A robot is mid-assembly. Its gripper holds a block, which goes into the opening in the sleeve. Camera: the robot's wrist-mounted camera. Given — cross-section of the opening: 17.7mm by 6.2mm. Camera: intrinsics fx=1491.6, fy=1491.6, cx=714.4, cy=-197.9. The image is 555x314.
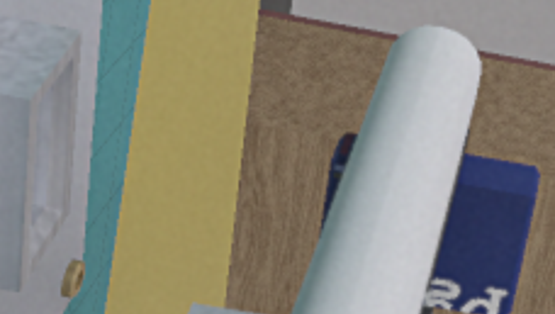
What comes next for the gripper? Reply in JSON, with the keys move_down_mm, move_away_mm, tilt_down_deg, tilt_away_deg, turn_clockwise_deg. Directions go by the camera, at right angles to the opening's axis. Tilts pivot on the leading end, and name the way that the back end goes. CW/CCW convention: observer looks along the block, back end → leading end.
{"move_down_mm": 0.1, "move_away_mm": 0.2, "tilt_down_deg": 0, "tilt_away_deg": 0, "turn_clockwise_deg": 0}
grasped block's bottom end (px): (325, 208)
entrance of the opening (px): (51, 160)
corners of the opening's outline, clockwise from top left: (67, 74), (58, 208), (34, 246), (43, 107)
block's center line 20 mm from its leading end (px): (511, 241)
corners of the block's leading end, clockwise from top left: (339, 139), (321, 253), (313, 277), (330, 161)
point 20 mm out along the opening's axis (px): (241, 194)
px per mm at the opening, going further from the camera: 2.7
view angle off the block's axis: 84.0 degrees
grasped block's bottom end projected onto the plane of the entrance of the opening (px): (50, 159)
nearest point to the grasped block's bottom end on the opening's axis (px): (325, 209)
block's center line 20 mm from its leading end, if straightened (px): (511, 242)
